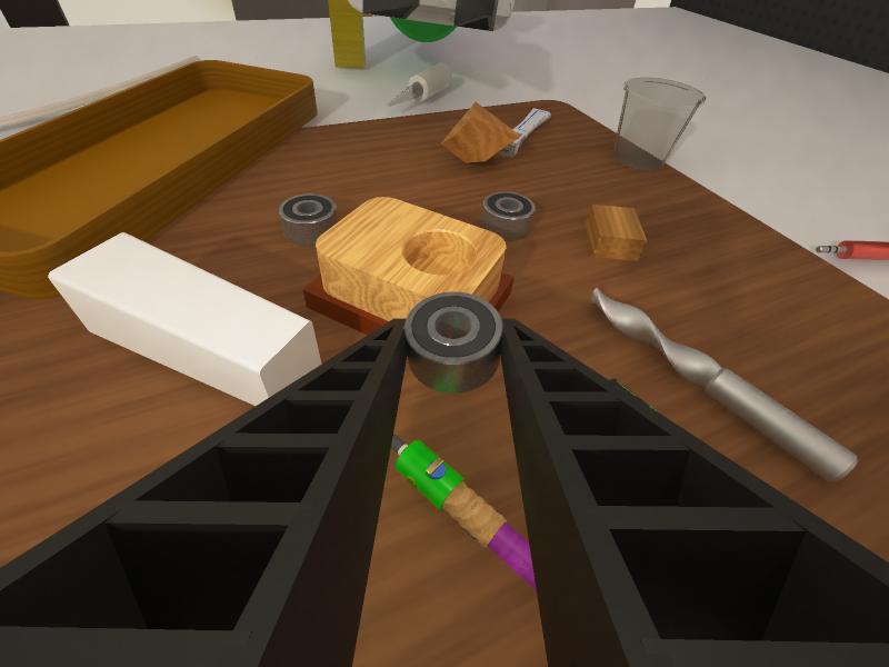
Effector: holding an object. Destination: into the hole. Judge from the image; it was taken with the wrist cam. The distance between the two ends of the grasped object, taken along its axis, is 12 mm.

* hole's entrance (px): (439, 250)
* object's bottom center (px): (453, 354)
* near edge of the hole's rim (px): (437, 273)
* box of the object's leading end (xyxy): [408, 321, 499, 393]
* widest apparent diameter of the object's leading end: 91 px
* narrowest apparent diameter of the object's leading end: 71 px
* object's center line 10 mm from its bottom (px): (453, 330)
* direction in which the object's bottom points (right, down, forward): [0.02, 0.68, 0.74]
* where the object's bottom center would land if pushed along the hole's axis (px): (453, 358)
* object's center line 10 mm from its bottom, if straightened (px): (456, 330)
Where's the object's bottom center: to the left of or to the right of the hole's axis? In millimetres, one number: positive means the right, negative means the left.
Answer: 7.0
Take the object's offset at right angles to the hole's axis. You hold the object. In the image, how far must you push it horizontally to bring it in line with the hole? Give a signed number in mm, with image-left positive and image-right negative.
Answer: +7.0 mm
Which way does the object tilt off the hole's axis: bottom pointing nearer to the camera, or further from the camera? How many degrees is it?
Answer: further, 2°
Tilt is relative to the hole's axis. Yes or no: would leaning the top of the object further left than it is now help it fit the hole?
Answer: no
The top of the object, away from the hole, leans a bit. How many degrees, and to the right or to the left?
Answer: 4° to the left
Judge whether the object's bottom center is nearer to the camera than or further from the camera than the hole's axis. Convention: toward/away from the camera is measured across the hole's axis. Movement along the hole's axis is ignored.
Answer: nearer
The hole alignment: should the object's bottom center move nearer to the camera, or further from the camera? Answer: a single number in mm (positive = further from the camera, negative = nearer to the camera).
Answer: 49.6
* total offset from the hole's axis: 50.1 mm
